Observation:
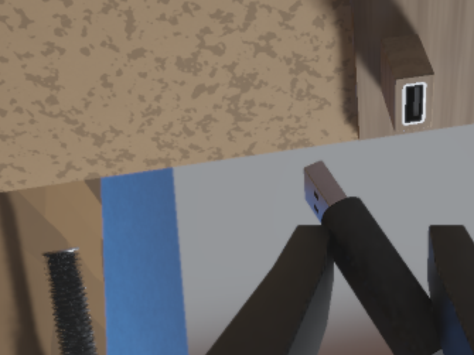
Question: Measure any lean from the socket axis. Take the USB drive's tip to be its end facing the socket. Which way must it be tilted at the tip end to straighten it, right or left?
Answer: right
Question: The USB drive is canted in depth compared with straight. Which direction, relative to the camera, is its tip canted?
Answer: Toward the camera
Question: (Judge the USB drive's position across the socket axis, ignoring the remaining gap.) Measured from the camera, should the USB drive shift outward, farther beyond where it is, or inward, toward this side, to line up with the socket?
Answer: Outward
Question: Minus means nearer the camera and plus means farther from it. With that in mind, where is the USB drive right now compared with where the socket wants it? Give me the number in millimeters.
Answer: -13.1 mm
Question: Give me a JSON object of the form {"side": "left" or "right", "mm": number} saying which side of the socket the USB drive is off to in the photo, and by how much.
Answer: {"side": "left", "mm": 28.1}
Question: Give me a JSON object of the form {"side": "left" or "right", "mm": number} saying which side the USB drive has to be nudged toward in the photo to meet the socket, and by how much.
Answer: {"side": "right", "mm": 28.1}
